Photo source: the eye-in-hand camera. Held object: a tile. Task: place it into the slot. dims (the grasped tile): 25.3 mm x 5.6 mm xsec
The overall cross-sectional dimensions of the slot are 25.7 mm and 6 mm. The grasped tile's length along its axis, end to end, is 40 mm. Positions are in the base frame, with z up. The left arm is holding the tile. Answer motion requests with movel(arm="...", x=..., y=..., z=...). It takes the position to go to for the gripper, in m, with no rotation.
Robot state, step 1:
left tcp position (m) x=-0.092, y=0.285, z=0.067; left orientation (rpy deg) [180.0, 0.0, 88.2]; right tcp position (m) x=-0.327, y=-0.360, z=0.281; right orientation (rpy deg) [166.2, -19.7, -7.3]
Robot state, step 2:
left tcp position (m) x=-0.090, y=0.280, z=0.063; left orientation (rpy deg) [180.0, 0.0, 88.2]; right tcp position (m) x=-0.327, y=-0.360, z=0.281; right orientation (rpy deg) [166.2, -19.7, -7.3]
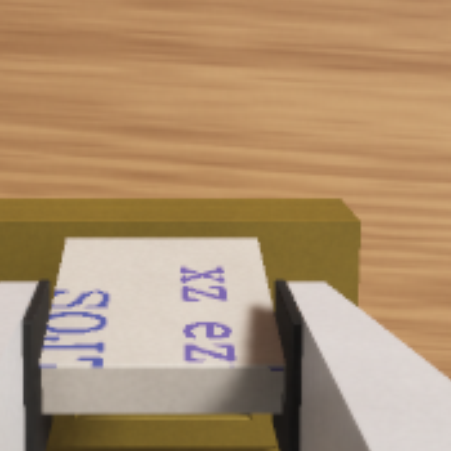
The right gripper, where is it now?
x=-0.327, y=-0.360, z=0.281
